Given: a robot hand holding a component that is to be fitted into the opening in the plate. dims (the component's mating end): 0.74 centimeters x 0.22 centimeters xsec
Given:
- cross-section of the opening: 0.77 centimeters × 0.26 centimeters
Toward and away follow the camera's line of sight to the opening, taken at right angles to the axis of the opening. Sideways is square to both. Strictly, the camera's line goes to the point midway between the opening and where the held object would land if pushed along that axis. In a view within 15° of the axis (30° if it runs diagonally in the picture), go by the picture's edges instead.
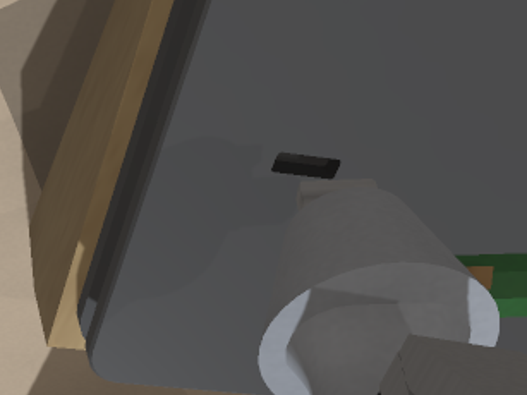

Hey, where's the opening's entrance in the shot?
(306, 165)
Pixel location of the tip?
(334, 188)
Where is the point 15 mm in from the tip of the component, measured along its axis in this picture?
(363, 295)
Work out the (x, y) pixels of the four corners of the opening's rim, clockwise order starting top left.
(278, 151), (342, 160), (333, 179), (270, 171)
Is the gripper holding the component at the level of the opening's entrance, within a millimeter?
No
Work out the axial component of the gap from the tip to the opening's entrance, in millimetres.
16
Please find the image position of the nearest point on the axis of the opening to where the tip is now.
(353, 250)
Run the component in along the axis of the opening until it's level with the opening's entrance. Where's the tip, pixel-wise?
(287, 105)
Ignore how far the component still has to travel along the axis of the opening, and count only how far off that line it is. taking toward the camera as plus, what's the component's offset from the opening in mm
+8 mm
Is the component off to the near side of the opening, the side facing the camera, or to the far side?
near
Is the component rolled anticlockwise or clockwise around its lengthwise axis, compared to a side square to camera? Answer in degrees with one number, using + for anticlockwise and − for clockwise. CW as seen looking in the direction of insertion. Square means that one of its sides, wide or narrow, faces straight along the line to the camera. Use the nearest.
-20
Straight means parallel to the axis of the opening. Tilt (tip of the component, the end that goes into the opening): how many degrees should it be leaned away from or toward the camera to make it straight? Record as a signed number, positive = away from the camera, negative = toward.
2°
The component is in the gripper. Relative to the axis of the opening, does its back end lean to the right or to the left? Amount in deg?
9 degrees left
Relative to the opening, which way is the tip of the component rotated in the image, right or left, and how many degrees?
Right, 9 degrees
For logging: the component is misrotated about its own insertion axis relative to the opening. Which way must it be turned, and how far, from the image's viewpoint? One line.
clockwise 15 degrees
